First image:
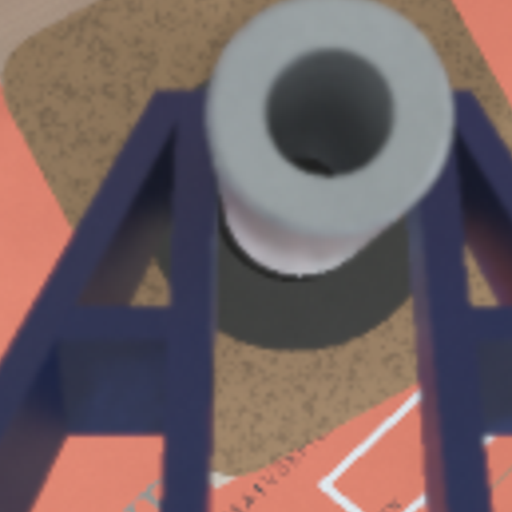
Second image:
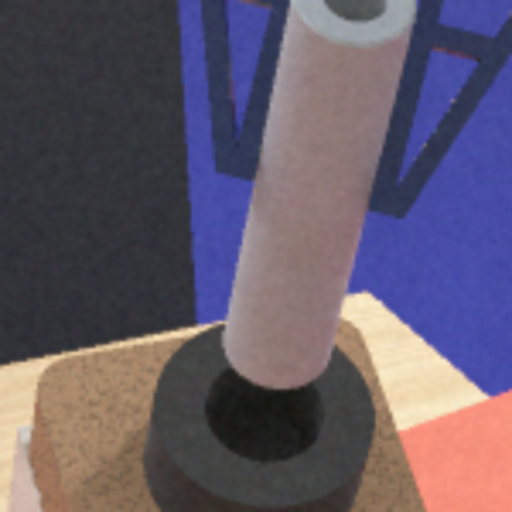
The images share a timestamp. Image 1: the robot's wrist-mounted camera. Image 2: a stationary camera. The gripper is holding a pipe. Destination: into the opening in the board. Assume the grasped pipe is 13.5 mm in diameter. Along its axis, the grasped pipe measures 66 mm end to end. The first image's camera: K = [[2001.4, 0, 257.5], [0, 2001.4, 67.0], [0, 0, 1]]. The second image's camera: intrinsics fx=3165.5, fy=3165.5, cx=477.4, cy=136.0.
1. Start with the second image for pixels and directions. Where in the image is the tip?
[277, 343]
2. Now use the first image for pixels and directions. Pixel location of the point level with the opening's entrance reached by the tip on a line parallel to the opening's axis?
[297, 207]
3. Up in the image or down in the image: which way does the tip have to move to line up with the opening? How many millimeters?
0.7 mm up
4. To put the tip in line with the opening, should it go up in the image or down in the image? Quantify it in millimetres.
0.7 mm up
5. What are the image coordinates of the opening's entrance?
[293, 200]
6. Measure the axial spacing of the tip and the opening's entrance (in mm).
14.1
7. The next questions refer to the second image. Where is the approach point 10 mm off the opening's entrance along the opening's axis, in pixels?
[275, 367]
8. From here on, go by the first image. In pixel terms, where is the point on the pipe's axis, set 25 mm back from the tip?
[308, 174]
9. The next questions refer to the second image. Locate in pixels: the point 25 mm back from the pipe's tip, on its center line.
[304, 223]
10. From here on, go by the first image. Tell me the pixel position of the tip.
[300, 197]
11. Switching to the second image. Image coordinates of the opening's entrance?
[265, 410]
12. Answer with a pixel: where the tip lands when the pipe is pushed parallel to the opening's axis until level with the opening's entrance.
[263, 405]
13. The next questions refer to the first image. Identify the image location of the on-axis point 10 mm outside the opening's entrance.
[295, 192]
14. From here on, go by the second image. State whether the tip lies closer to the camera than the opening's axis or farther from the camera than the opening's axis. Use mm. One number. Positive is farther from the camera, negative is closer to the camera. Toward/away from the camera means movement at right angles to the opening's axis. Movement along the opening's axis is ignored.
0.7
